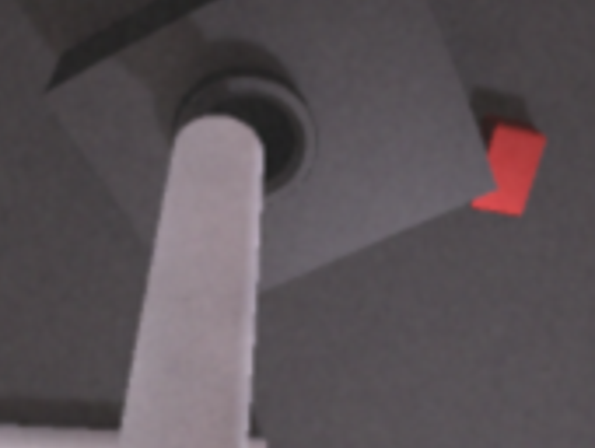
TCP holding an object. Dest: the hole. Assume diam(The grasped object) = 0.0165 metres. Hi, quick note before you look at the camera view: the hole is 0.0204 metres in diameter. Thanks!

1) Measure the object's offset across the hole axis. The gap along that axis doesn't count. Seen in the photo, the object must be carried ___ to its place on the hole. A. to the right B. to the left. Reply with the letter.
A
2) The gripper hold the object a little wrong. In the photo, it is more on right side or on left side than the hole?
Left side
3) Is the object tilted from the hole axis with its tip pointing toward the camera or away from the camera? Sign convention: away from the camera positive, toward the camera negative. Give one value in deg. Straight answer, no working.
-9
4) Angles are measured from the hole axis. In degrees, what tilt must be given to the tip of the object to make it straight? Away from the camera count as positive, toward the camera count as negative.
+9°
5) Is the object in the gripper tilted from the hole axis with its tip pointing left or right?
Right
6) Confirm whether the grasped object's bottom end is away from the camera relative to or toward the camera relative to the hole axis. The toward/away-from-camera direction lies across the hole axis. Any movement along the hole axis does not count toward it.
Toward
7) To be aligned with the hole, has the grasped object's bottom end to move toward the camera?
No
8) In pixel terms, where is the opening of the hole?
[245, 145]
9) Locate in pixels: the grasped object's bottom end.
[218, 153]
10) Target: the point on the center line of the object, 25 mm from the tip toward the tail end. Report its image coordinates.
[208, 236]
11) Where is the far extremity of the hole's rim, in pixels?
[253, 190]
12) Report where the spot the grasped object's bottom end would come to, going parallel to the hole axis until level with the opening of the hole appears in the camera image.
[215, 134]
